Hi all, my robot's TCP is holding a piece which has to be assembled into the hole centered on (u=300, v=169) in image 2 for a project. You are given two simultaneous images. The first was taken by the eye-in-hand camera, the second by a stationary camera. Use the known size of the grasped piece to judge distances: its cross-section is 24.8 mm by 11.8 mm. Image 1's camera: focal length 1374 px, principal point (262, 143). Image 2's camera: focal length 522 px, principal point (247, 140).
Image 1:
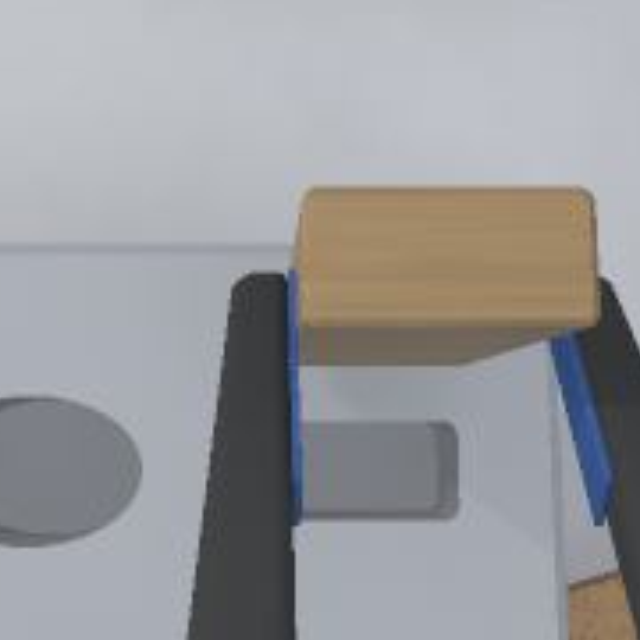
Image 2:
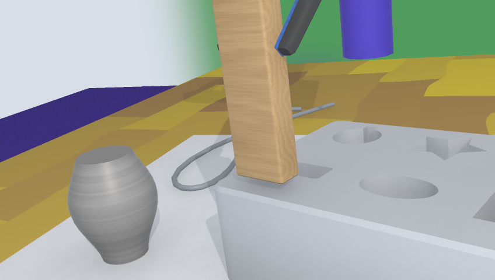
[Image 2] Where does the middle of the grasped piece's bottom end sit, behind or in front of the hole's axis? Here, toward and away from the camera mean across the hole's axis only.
in front
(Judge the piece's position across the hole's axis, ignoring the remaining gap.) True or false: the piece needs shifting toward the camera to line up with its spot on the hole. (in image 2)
False
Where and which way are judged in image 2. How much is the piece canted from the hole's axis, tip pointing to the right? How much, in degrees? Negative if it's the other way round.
0
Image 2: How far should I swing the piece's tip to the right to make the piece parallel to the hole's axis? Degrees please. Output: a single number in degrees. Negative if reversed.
0
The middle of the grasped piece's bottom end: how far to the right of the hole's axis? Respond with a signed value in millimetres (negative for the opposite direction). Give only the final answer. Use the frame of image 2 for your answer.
-14
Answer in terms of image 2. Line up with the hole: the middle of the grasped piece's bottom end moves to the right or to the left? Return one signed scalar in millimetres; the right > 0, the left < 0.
14
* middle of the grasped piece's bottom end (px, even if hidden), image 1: (377, 322)
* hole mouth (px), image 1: (362, 470)
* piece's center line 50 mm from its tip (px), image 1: (418, 285)
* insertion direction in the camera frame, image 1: [0.00, 0.20, 0.98]
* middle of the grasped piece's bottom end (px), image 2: (267, 175)
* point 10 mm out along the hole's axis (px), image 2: (298, 147)
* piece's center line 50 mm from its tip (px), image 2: (252, 54)
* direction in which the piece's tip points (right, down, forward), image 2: [0.13, 0.95, 0.30]
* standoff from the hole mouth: 4 mm
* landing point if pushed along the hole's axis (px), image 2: (268, 184)
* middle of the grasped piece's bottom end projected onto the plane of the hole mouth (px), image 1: (375, 324)
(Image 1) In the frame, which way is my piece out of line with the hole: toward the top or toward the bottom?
top
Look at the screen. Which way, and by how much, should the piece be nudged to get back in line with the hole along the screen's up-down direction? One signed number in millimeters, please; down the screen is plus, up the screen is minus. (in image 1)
+20 mm
